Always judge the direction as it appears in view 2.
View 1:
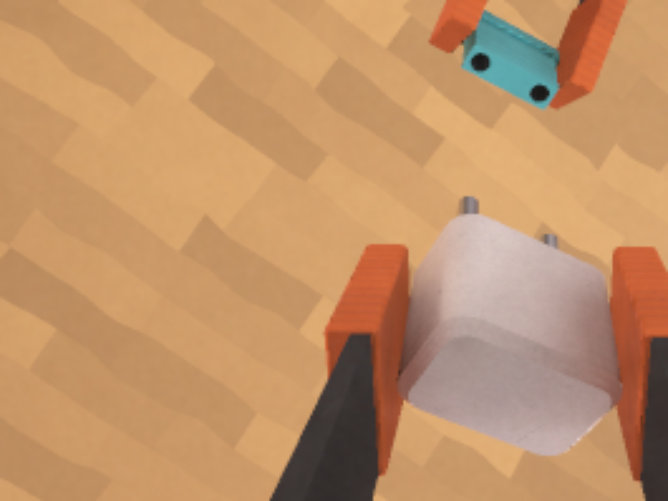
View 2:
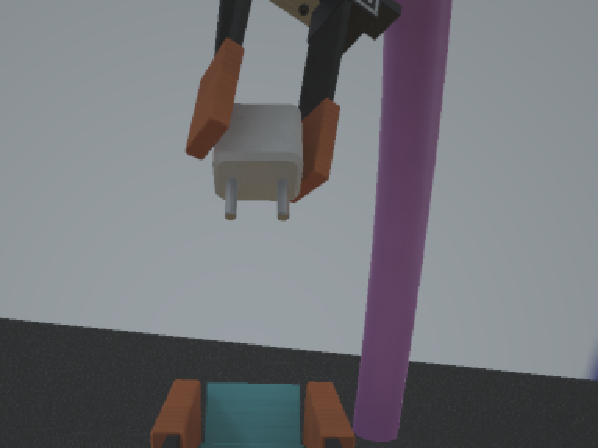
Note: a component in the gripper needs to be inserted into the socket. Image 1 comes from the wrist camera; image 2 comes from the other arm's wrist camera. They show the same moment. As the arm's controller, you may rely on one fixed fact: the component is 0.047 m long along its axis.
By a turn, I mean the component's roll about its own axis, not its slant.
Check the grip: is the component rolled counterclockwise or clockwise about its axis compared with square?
counterclockwise
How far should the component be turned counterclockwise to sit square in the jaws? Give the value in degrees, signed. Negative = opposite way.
-30
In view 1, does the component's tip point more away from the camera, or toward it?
away
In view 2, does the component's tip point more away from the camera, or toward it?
toward
